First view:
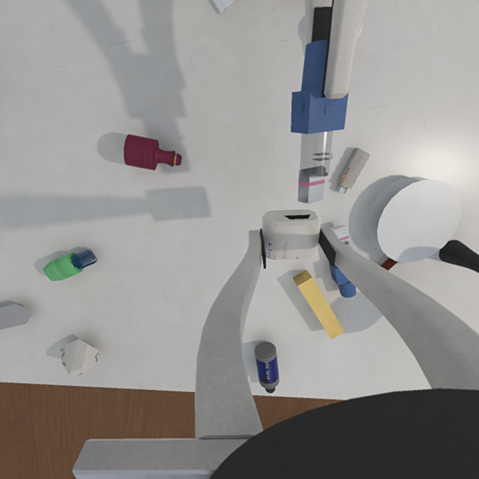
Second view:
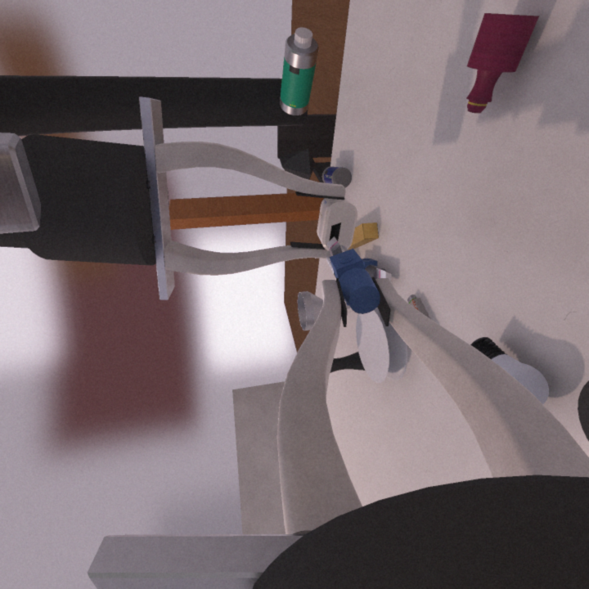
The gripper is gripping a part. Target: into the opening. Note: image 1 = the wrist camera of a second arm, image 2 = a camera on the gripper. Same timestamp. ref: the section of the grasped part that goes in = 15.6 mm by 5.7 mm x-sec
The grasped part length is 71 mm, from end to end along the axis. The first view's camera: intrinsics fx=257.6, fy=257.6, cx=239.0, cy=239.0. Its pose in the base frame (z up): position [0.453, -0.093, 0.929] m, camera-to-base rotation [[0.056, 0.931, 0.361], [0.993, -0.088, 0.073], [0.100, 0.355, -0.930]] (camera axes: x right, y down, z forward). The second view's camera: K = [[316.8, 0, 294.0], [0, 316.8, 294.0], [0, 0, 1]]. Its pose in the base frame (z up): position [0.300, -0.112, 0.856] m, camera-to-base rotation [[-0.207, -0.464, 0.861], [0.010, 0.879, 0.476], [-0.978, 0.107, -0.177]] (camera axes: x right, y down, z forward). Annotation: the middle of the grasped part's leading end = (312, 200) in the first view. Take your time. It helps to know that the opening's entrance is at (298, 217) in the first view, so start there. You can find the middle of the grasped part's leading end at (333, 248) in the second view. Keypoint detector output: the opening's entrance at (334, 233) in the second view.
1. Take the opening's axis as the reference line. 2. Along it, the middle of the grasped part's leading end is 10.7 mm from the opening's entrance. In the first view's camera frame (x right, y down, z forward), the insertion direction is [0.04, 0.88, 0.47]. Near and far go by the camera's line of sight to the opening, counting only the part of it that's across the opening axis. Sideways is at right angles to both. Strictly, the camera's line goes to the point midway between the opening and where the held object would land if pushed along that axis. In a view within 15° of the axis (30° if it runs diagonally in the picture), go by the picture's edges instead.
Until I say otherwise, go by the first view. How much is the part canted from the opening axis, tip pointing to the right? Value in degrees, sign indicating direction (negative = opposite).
+1.1

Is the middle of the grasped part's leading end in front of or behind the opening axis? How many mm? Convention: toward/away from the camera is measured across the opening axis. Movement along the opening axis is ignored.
in front, 0.4 mm

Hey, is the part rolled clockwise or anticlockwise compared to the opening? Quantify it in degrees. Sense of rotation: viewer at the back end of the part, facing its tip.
anticlockwise, 25.9°
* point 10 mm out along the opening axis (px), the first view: (299, 200)
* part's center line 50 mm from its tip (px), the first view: (319, 99)
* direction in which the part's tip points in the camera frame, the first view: [0.06, 0.88, 0.47]
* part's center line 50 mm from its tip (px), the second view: (352, 280)
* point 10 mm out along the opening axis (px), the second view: (337, 238)
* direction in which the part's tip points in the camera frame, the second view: [-0.09, -0.46, 0.88]
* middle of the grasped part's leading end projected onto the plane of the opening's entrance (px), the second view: (330, 243)
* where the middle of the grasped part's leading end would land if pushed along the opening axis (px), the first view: (310, 218)

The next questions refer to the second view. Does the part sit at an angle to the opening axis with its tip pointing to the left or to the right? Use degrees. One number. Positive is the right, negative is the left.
-0.8
